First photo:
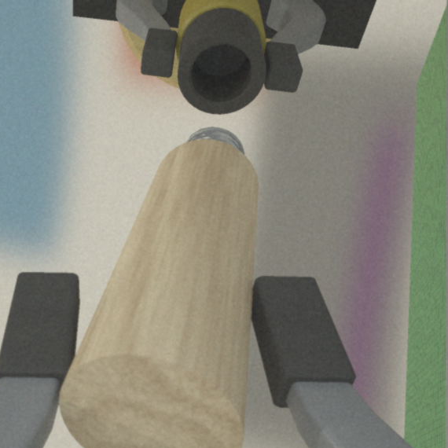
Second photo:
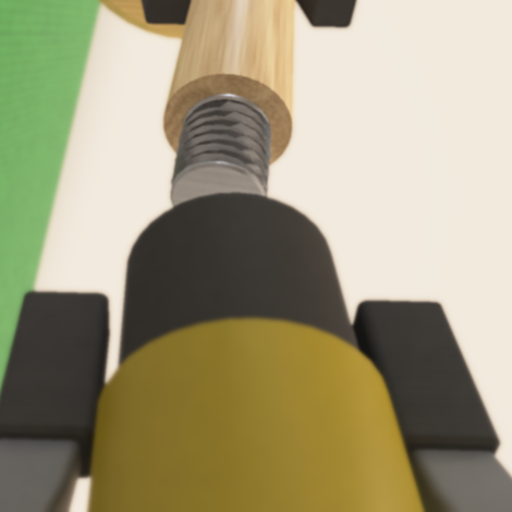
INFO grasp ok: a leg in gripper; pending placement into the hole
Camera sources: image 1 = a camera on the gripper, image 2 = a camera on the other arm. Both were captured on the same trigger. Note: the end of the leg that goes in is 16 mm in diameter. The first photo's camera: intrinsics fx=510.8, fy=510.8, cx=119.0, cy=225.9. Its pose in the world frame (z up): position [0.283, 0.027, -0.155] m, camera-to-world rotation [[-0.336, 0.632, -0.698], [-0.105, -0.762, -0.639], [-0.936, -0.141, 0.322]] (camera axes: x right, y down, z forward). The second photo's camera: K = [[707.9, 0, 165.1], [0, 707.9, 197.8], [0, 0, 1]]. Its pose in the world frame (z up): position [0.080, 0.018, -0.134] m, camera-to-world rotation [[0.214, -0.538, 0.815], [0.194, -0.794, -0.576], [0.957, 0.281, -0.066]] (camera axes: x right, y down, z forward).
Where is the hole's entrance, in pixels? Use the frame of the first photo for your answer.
(221, 75)
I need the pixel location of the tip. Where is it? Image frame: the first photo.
(213, 155)
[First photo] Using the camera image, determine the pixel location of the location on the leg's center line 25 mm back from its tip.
(202, 201)
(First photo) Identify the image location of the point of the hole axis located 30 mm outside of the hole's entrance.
(222, 128)
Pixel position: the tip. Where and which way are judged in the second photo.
(217, 201)
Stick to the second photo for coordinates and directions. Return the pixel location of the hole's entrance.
(228, 276)
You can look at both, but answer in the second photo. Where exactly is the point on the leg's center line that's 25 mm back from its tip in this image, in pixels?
(229, 106)
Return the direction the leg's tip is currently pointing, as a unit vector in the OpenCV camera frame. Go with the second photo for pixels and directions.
[-0.14, 0.69, -0.71]
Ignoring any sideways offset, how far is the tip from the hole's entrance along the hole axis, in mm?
28 mm
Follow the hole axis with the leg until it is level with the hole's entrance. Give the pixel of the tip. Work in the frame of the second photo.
(227, 330)
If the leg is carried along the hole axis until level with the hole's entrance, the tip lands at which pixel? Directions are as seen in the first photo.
(213, 104)
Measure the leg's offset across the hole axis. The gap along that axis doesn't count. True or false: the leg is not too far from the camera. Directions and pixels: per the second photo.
False
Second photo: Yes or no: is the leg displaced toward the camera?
No
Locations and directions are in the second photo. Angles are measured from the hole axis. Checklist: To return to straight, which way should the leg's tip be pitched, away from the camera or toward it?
The tip should be pitched 8° toward the camera.
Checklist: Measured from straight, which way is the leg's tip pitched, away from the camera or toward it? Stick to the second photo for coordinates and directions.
The tip is pitched 8° away from the camera.
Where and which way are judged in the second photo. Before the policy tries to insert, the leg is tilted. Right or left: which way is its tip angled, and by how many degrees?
Left, 8 degrees
